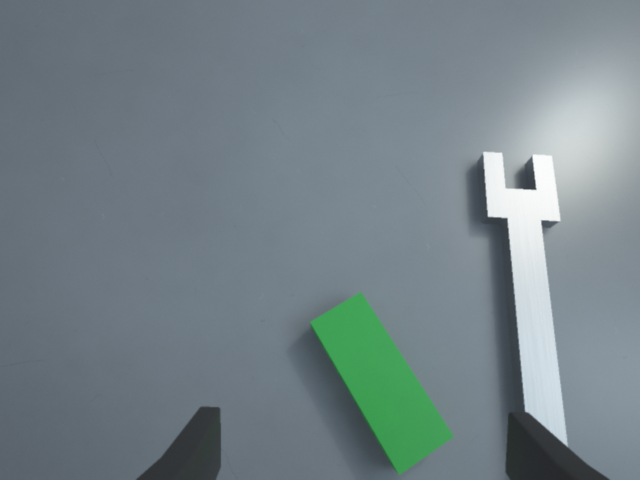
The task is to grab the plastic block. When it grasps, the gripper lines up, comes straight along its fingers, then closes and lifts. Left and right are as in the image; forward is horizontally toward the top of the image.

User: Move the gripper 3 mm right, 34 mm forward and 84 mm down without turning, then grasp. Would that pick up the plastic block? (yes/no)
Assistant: no

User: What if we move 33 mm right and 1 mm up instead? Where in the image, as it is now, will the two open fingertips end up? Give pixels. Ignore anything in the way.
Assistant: (338, 438) and (627, 443)
